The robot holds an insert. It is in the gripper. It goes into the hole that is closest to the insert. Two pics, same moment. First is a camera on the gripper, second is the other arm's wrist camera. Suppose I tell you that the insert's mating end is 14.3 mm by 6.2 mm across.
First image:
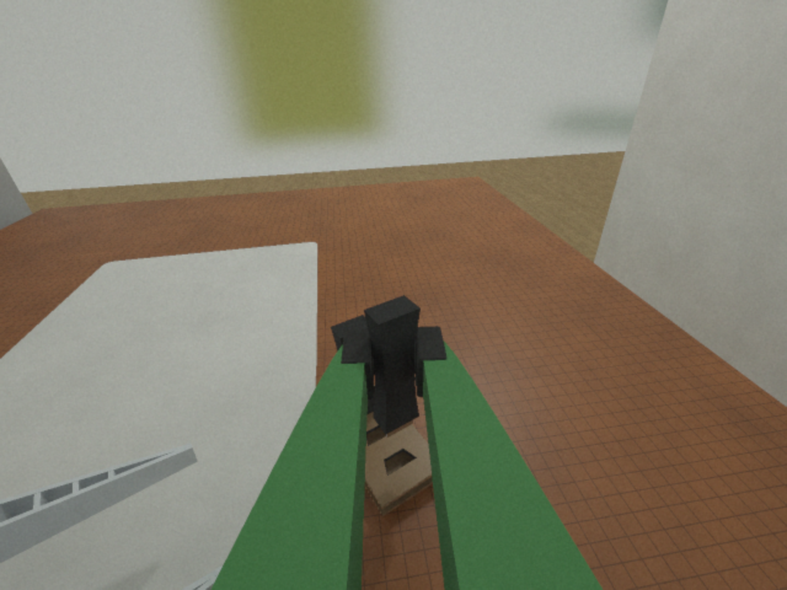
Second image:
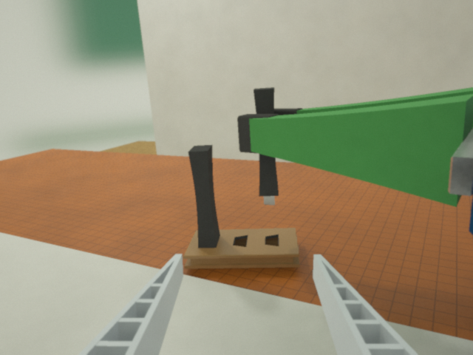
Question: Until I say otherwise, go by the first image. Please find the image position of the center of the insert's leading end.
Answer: (396, 426)
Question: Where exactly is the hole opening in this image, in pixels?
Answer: (397, 460)
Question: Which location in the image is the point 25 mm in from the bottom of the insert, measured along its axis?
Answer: (395, 386)
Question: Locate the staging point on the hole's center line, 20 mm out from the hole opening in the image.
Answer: (396, 433)
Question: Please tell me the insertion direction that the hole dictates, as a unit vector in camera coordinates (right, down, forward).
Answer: [0.03, 0.85, 0.53]
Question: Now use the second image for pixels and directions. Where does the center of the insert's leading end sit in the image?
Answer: (269, 201)
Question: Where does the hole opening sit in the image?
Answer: (271, 240)
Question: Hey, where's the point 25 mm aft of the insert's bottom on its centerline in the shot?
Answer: (267, 160)
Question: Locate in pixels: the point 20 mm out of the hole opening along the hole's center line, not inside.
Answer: (270, 209)
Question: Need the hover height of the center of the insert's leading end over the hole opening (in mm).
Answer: 24.5
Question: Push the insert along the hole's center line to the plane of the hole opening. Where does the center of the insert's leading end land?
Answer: (271, 240)
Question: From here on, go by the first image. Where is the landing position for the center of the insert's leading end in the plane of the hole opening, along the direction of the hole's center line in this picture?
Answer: (398, 459)
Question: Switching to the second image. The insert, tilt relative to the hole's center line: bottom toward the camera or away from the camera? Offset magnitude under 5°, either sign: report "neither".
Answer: neither
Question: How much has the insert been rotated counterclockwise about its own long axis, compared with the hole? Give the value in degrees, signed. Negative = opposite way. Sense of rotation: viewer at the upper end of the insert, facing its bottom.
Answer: 0
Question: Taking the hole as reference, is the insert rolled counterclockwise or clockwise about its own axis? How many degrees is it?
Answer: 0°
